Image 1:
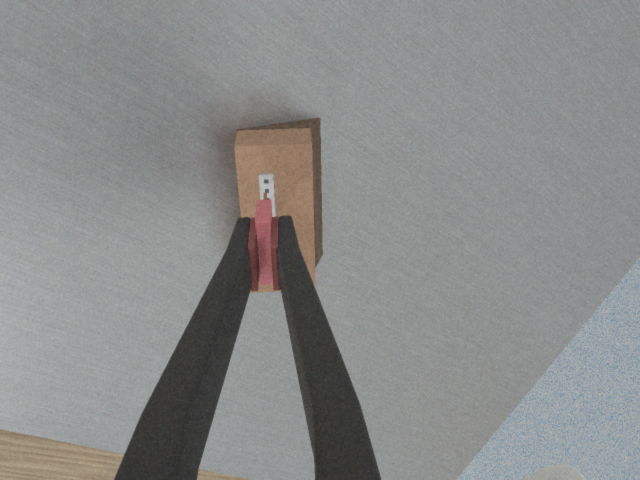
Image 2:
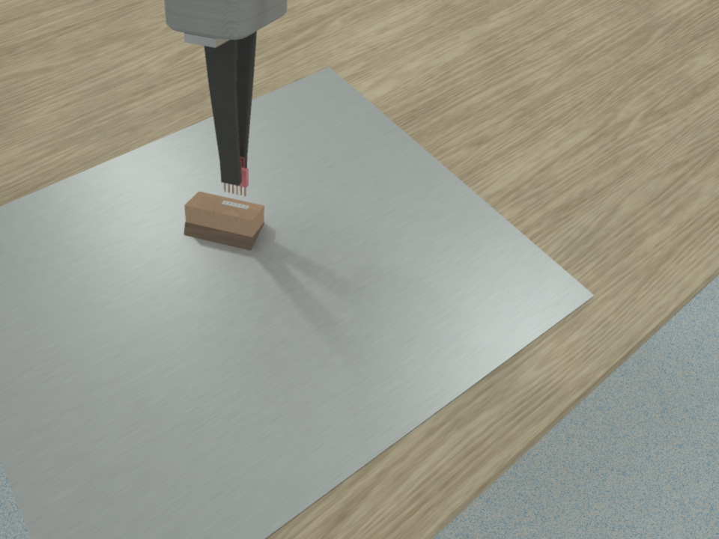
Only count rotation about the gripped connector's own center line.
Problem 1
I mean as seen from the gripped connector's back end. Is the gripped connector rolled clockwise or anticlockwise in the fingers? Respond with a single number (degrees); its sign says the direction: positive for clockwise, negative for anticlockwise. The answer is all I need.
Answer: 0
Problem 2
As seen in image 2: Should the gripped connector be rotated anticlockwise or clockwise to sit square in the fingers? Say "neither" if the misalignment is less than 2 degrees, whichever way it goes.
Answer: neither
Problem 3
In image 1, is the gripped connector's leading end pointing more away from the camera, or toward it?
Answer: Away
